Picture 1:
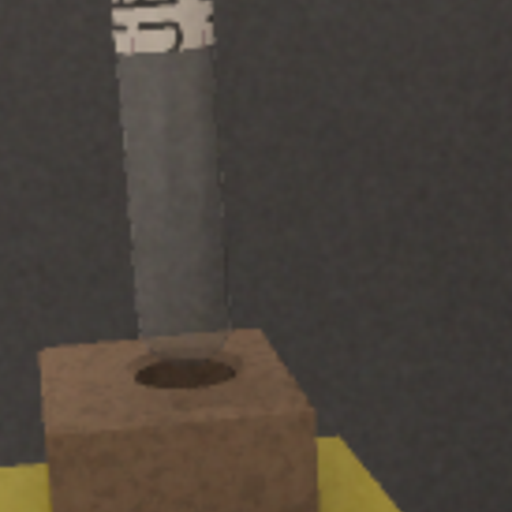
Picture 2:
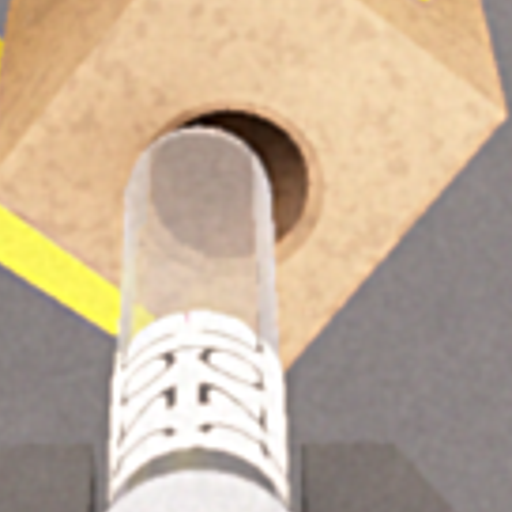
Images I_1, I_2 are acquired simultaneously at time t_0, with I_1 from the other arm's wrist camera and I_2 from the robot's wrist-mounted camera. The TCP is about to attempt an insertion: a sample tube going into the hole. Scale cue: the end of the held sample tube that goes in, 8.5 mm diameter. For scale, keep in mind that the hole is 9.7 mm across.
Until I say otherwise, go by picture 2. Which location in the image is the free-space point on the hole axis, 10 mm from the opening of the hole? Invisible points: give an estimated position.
[231, 256]
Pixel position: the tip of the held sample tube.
[198, 174]
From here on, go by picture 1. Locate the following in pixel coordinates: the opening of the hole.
[184, 367]
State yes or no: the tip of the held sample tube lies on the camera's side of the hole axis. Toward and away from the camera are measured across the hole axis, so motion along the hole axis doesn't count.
Yes
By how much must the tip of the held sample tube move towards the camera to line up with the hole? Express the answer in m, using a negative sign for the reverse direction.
-0.0024
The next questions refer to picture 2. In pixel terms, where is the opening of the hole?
[230, 190]
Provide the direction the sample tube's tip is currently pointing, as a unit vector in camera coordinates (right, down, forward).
[-0.03, -0.45, 0.89]
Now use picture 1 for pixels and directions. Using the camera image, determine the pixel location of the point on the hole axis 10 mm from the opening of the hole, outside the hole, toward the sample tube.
[177, 266]
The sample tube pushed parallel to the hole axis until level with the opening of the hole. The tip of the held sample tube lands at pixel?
[187, 375]
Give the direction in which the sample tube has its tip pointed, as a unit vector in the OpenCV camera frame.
[0.10, 0.97, 0.24]
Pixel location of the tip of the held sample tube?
[187, 364]
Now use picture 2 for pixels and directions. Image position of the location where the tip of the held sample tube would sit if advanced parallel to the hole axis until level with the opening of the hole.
[198, 166]
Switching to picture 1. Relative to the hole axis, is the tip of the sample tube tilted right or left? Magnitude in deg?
0 degrees
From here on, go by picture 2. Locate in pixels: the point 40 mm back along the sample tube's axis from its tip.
[198, 483]
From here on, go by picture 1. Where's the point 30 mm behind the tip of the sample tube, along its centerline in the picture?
[164, 41]
